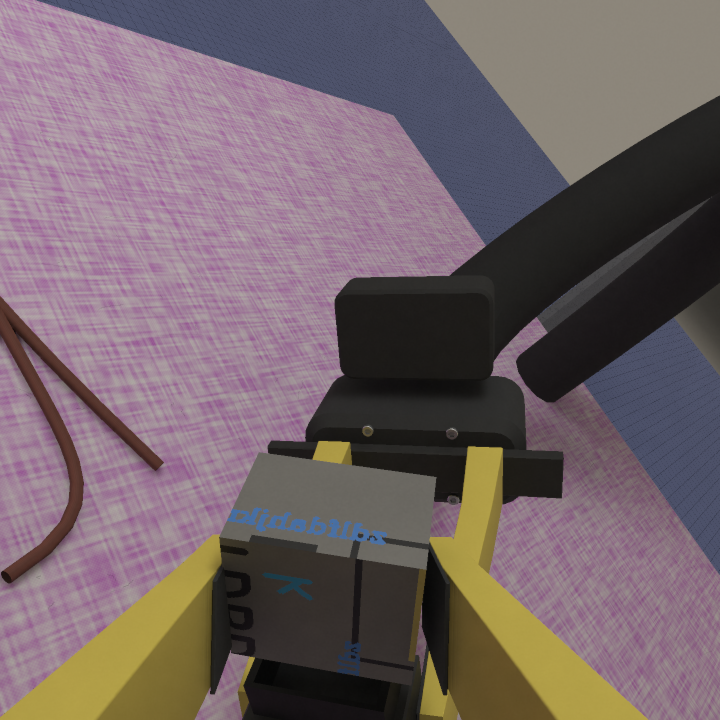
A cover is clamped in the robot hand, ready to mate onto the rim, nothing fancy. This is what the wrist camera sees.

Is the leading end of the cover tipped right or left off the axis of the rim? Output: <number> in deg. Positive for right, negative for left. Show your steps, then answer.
Leading end at (331, 619)
30 mm back along its center line: (334, 516)
If it were straight, that would be at (308, 518)
The difference has a component of 25.0 px right
At about 5.35 px/mm, that's 25.0 / 5.35 = 4.7 mm
Its rear end leans asin(4.7 / 30) = 9° that way, so its leading end points left
=> -9
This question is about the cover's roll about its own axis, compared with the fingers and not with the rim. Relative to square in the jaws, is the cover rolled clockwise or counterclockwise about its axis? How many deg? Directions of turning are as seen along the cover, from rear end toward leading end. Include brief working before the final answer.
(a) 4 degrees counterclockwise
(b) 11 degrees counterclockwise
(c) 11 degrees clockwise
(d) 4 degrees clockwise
Across its leading end, its midline runs from (249, 605) to (417, 634)
Square in the fingers, that would run from (245, 619) to (417, 620)
So it's rolled about 11° clockwise
=> c
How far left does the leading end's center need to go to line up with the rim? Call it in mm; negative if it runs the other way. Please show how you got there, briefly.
Leading end at (331, 619), rim at (324, 658)
Gap along the axis ≈ 13.2 mm
Pushed straight on, it lands at (340, 657)
Its miss has a component of 15.8 px right
Scale that way ≈ 4.55 px/mm
Offset = 15.8 / 4.55 = 3.5 mm
=> 3.5
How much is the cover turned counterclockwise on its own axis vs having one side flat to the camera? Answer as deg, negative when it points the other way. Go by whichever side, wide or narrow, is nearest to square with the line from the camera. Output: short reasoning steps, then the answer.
Across its leading end, its midline runs from (249, 605) to (417, 634)
Square to the camera, that would run from (245, 619) to (417, 620)
So it's rolled about 11° clockwise
=> -11
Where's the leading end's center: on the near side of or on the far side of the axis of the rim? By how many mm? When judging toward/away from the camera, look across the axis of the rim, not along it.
near side, 1.0 mm
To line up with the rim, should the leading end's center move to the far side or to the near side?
far side
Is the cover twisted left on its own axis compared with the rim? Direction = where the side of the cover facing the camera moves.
no
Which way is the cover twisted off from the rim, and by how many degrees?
Counterclockwise, 5°
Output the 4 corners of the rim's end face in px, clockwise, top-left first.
(274, 612), (402, 632), (383, 712), (243, 685)
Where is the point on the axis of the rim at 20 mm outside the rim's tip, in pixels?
(309, 599)
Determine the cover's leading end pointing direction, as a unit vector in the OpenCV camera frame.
[-0.04, 0.85, 0.53]
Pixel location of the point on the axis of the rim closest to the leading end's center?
(315, 620)
